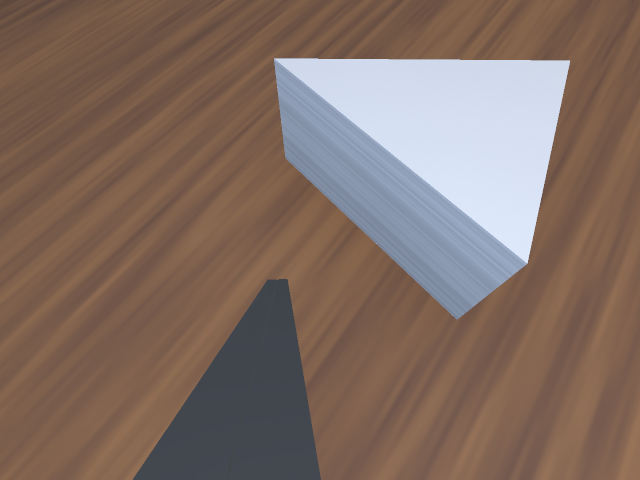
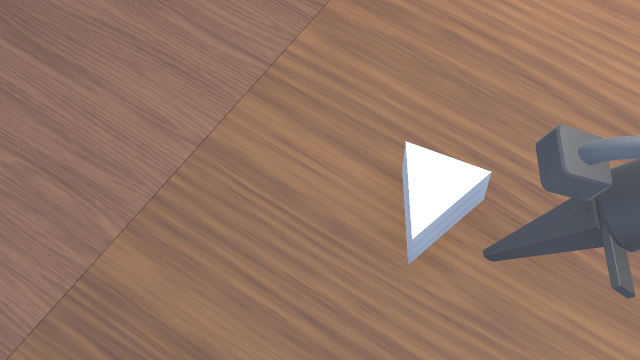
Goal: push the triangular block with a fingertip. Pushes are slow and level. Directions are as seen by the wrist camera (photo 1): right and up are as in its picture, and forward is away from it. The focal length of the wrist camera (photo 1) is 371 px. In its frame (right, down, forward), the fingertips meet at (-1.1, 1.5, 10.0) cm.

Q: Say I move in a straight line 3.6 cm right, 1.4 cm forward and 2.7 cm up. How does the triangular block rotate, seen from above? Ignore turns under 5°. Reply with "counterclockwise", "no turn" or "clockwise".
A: no turn
